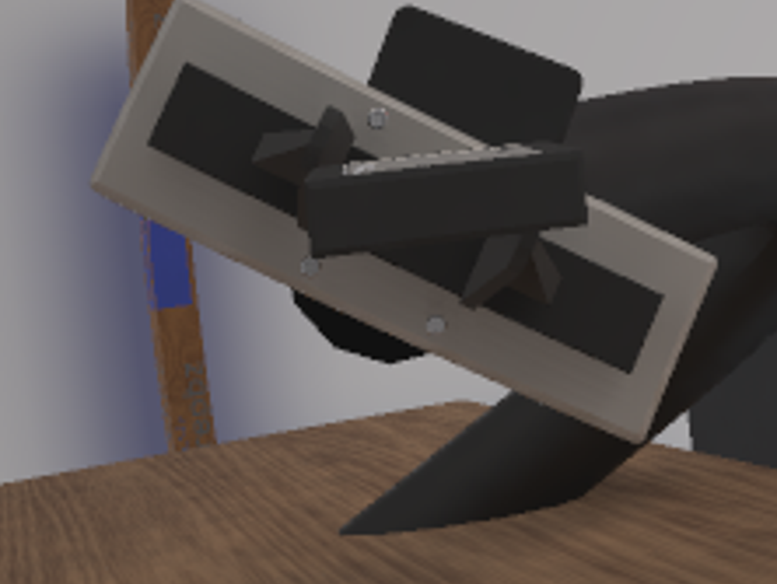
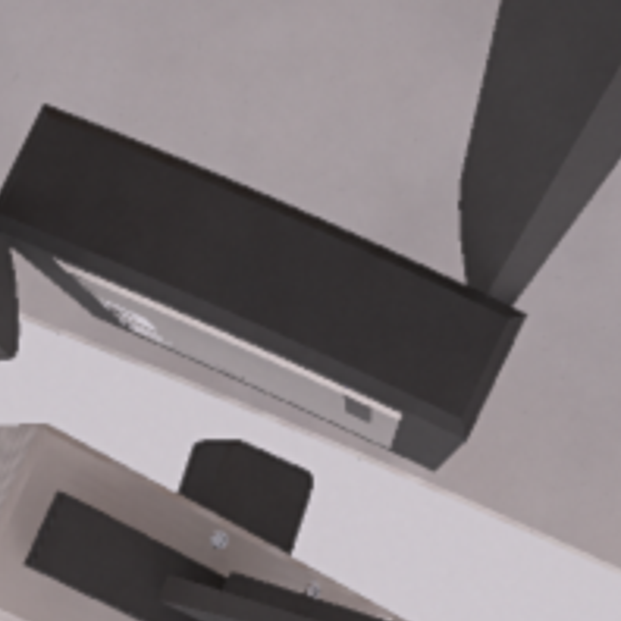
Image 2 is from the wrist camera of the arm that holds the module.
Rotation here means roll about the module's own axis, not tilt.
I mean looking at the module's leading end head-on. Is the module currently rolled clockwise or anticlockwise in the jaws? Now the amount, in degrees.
anticlockwise, 31°
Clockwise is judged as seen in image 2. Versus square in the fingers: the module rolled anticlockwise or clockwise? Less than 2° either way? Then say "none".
clockwise
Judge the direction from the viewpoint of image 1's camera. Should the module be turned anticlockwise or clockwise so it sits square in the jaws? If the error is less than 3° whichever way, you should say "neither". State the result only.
clockwise
